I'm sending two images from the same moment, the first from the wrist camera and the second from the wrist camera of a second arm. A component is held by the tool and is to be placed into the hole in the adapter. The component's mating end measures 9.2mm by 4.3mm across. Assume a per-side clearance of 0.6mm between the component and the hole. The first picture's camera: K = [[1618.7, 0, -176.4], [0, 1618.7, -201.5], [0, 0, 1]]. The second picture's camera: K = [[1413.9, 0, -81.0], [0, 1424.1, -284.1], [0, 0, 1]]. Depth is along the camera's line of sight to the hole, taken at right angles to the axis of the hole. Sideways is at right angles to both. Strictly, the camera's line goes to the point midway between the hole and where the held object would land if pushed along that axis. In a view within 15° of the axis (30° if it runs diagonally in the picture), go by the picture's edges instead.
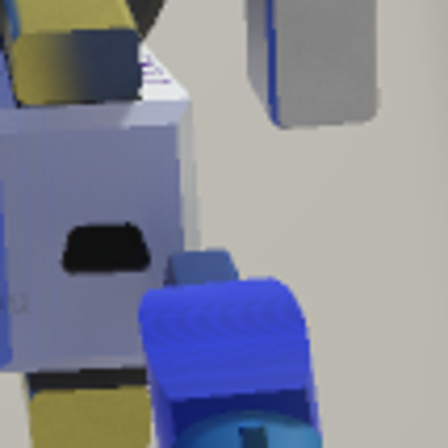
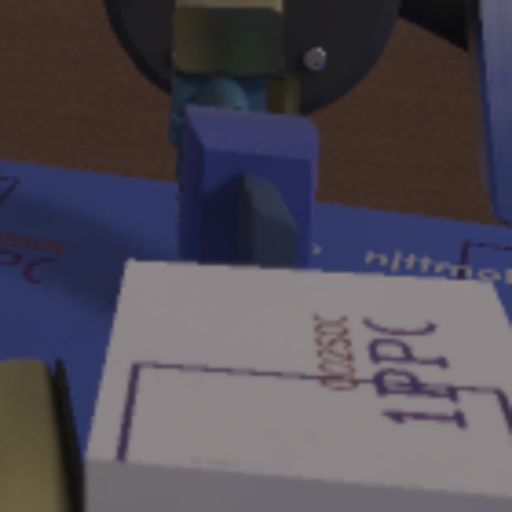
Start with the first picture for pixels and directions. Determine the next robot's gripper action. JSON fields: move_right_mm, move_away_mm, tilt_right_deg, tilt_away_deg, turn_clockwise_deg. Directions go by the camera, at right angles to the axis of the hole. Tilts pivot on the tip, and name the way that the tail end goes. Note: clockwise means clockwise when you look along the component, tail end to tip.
{"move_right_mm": -9.3, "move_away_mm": -6.2, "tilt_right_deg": 7, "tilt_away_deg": -3, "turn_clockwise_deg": 5}
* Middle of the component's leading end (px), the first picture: (199, 266)
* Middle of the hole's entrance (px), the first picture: (105, 248)
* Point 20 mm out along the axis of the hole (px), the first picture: (129, 303)
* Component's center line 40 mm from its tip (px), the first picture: (241, 434)
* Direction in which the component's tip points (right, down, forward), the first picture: [0.13, -0.13, 0.98]
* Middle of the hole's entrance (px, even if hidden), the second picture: (297, 386)
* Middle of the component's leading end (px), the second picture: (274, 260)
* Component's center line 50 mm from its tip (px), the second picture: (231, 153)
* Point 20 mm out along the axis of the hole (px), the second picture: (291, 302)
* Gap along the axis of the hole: 3 mm
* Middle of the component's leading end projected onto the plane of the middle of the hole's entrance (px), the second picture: (275, 271)
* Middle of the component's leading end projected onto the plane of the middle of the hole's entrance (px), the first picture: (195, 259)
